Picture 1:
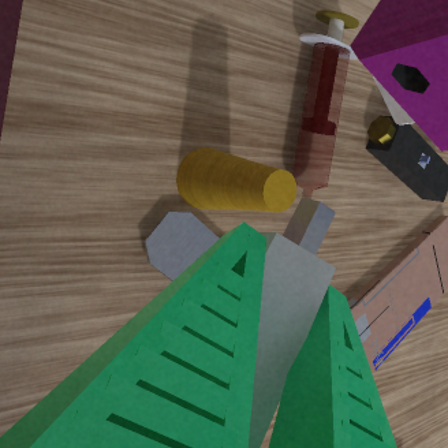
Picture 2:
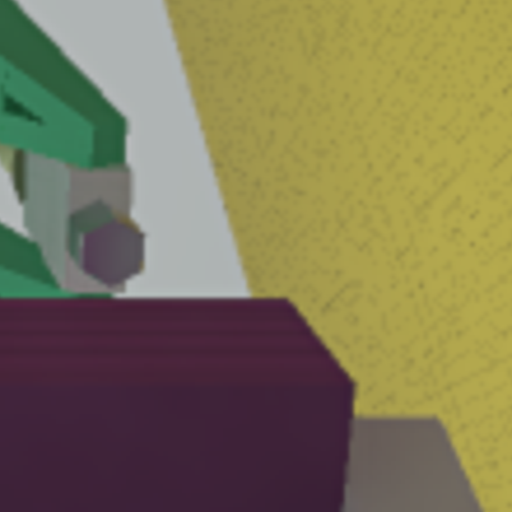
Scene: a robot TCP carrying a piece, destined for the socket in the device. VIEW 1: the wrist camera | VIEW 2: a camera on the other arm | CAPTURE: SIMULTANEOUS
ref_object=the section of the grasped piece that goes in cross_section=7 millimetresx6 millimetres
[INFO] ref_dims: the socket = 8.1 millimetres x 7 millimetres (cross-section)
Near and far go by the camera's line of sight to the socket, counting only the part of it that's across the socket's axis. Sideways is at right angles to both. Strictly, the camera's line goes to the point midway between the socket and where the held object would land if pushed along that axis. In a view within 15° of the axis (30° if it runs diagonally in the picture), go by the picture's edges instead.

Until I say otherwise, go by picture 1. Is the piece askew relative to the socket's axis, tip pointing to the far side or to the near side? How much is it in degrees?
3° to the near side
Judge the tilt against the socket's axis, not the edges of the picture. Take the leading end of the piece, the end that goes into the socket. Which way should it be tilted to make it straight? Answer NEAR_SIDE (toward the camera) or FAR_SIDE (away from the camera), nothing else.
FAR_SIDE
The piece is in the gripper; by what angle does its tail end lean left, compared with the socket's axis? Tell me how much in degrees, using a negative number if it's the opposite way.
-5
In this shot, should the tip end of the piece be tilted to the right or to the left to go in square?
It should be tilted to the right.
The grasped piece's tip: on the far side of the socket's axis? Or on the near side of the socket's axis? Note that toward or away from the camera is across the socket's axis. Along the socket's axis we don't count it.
far side
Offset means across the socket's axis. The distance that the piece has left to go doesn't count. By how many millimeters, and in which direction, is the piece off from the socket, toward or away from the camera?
3 mm away from the camera
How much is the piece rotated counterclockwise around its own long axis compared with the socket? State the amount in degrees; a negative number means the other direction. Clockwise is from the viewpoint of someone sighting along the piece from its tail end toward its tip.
1
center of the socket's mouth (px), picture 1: x=410, y=78
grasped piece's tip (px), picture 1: x=318, y=206
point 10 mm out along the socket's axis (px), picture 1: x=386, y=119
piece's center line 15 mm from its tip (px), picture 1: x=277, y=289
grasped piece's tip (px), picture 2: x=112, y=253
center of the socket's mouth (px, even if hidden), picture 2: x=130, y=400
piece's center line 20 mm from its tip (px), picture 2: x=79, y=205
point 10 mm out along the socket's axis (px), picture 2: x=107, y=344
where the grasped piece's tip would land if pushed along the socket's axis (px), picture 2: x=183, y=392
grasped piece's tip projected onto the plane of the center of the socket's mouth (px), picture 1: x=394, y=79
